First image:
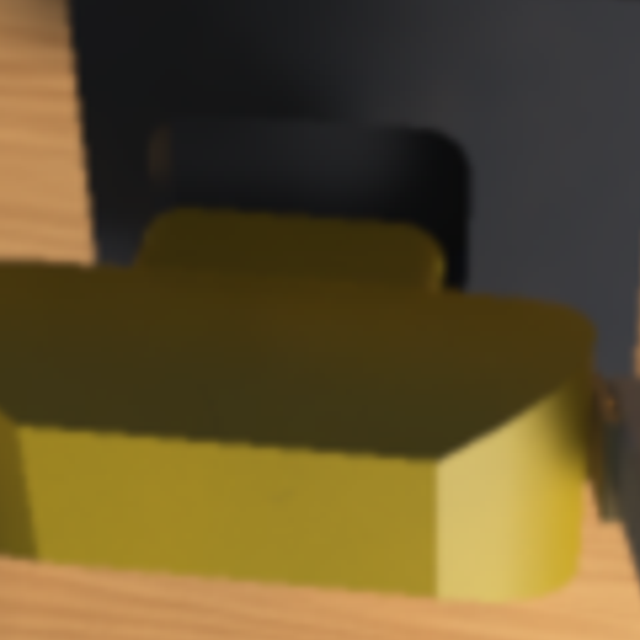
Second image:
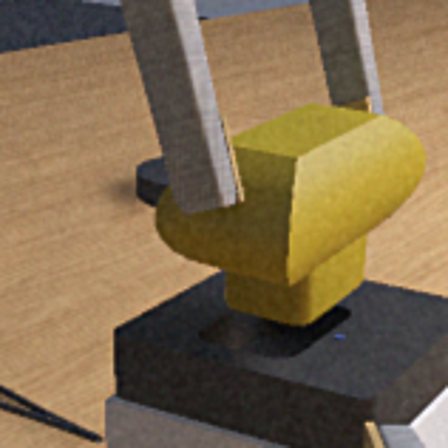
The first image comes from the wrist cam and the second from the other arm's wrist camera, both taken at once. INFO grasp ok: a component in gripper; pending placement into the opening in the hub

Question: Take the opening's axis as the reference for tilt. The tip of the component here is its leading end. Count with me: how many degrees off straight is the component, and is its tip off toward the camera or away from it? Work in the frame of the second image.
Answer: 2 degrees, away from the camera.

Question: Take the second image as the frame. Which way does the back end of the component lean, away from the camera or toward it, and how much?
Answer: Toward the camera, 2 degrees.

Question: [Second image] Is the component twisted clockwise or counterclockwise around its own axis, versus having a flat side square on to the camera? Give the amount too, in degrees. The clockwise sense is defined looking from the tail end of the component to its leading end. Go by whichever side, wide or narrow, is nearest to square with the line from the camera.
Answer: clockwise, 27°

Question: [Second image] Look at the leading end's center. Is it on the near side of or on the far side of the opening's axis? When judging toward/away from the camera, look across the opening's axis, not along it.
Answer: near side

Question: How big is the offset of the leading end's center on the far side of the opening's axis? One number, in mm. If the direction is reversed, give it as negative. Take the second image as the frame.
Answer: -2.1
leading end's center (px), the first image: (298, 290)
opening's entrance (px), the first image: (311, 216)
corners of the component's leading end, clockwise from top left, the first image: (155, 205), (436, 226), (434, 371), (169, 350)
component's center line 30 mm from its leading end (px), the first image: (235, 499)
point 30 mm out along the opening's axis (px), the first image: (262, 405)
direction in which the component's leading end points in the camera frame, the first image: [0.12, -0.61, 0.79]
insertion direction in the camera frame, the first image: [0.09, -0.59, 0.80]
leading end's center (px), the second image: (295, 293)
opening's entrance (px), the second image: (277, 323)
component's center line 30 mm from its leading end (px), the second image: (303, 138)
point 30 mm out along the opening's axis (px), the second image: (283, 172)
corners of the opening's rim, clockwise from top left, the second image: (188, 337), (268, 289), (360, 310), (288, 362)
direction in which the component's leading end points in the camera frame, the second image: [-0.04, 0.88, 0.48]
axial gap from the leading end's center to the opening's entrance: 7.2 mm
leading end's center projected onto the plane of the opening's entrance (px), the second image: (294, 328)
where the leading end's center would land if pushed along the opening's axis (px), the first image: (308, 249)

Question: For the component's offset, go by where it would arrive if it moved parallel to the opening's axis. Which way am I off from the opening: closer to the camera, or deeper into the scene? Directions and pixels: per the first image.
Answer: Deeper into the scene.

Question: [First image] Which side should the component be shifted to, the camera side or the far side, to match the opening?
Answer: The camera side, 3.9 mm.
